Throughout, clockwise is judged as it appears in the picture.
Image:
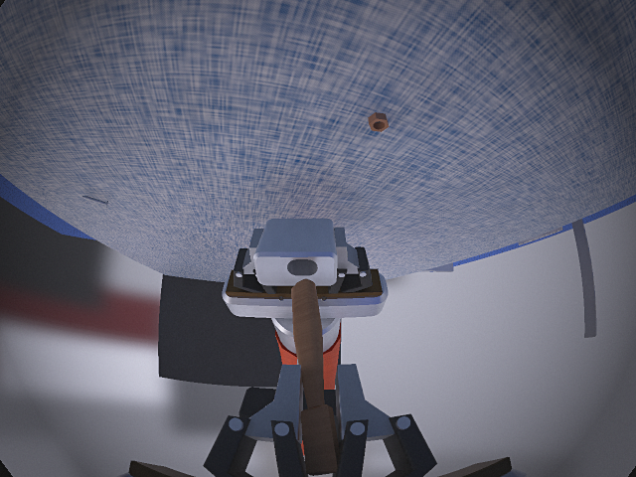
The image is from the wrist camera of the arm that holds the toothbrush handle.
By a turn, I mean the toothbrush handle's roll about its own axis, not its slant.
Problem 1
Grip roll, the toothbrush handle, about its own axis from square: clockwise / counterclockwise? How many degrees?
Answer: Counterclockwise, 27°
